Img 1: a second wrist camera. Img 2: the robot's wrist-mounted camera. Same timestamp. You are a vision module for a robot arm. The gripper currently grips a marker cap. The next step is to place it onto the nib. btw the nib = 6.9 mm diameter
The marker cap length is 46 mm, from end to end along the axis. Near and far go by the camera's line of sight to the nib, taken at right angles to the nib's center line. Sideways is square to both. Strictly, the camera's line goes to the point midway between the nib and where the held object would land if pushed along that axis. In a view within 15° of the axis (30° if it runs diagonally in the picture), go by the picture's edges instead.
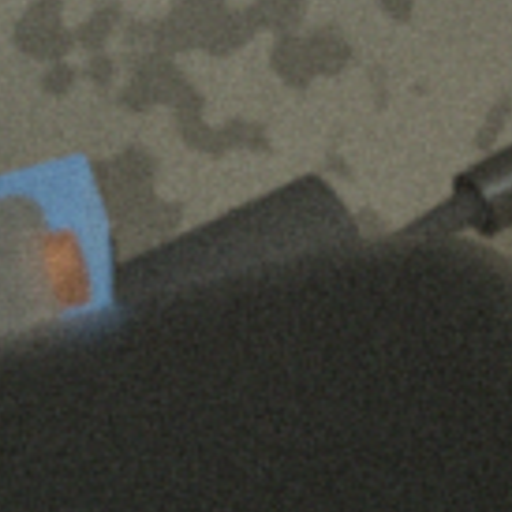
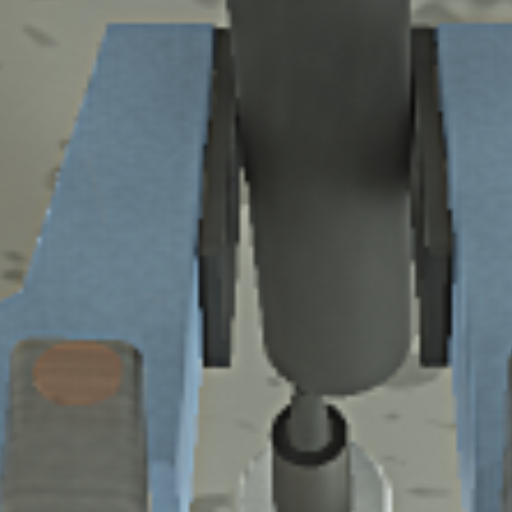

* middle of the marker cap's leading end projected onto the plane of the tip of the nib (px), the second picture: (338, 354)
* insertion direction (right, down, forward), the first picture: [0.89, -0.39, 0.25]

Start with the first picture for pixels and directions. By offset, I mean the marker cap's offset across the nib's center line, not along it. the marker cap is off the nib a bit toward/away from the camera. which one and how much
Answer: away, 1 mm

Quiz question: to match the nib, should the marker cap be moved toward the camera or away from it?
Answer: Toward it
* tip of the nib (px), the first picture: (389, 249)
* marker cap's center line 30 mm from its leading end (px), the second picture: (323, 84)
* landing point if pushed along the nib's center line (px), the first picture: (367, 216)
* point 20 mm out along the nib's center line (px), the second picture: (299, 246)
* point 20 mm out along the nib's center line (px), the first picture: (189, 354)
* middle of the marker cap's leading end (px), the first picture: (340, 230)
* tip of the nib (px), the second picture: (306, 381)

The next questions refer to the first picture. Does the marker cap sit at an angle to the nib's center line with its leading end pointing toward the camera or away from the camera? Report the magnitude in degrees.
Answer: toward, 4 deg

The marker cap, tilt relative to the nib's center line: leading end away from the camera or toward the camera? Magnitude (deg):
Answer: toward, 4 deg
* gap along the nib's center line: 3 mm
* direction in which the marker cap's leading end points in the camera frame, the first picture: [0.90, -0.39, 0.19]
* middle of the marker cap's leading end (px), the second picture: (337, 336)
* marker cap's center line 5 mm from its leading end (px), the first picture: (290, 255)
